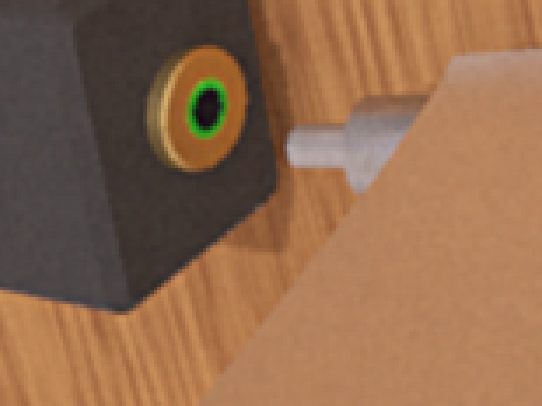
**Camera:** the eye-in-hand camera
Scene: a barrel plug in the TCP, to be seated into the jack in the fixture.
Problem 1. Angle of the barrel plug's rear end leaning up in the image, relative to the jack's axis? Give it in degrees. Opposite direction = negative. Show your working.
Tip at [295, 145]
10 mm back along its center line: [363, 145]
If it were straight, that would be at [362, 152]
The difference has a component of 7.1 px up in the image
At about 8.42 px/mm, that's 7.1 / 8.42 = 0.8 mm
Its rear end leans asin(0.8 / 10) = 5° that way, so its tip points down in the image
=> 5
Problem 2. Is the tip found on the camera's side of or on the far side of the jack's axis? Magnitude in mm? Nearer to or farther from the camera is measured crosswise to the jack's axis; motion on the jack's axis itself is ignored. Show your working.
Tip at [295, 145], jack at [208, 108]
Gap along the axis ≈ 13.0 mm
Pushed straight in, it lands at [212, 136]
Its miss has a component of 9.2 px away from the camera
Scale that way ≈ 5.14 px/mm
Offset = 9.2 / 5.14 = 1.8 mm
=> far side, 1.8 mm
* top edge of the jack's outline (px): [211, 86]
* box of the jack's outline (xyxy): [192, 86, 222, 130]
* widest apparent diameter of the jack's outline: 45 px
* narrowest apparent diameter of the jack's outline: 30 px
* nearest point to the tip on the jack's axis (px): [290, 116]
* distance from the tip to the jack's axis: 3.9 mm
